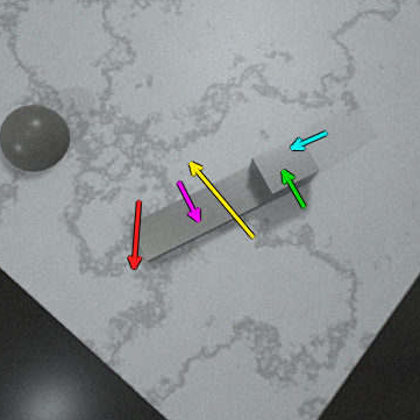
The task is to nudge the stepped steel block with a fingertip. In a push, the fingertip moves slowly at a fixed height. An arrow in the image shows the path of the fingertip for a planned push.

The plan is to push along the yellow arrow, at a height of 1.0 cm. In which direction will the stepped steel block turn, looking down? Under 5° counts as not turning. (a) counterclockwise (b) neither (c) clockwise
c
